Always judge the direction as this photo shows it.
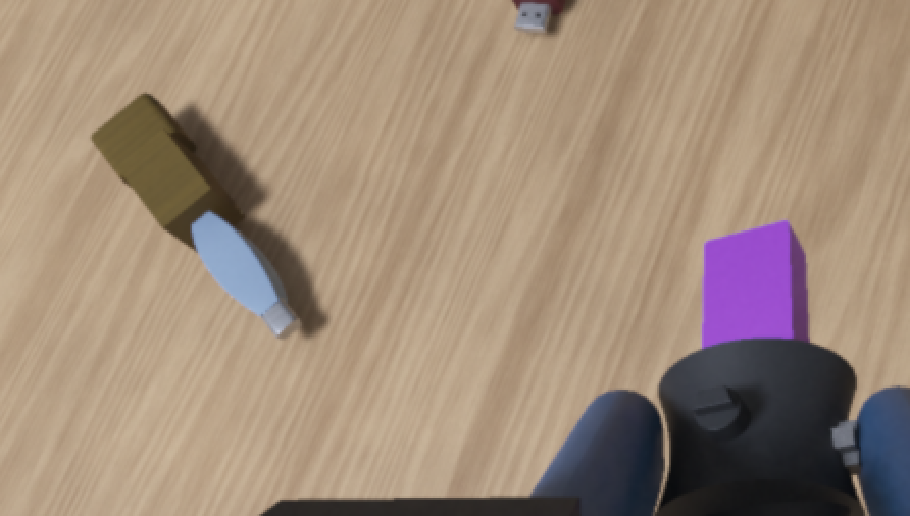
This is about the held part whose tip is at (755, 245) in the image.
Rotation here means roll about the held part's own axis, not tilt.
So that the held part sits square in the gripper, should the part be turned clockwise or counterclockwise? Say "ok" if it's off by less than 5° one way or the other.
Clockwise
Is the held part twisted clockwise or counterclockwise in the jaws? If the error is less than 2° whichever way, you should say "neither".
Counterclockwise
